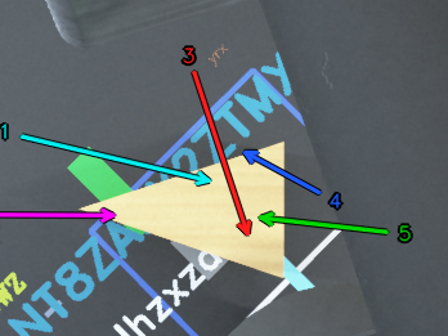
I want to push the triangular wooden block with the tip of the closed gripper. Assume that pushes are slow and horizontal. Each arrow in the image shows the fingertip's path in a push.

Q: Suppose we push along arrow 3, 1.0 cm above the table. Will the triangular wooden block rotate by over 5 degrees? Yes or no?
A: Yes
